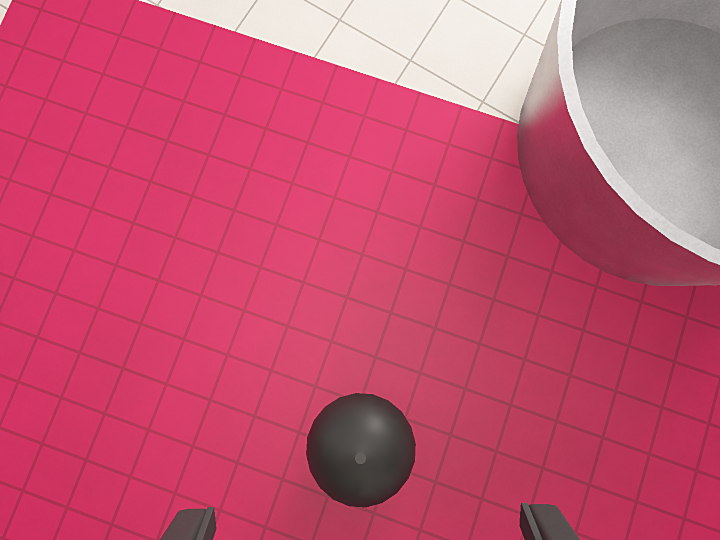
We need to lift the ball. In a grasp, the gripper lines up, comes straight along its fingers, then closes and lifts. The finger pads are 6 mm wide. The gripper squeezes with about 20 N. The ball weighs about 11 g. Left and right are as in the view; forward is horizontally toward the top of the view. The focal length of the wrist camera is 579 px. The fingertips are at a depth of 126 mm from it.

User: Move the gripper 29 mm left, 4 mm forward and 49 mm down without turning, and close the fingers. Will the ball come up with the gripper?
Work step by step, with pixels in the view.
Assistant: Open fingertips: (161, 459) and (379, 456)
Their height above the table: 18 mm
Way in: a finger hits the ball at (382, 481).
Answer: No.

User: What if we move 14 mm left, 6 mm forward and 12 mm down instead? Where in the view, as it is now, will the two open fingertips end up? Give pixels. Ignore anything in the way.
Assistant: (173, 475) and (447, 471)
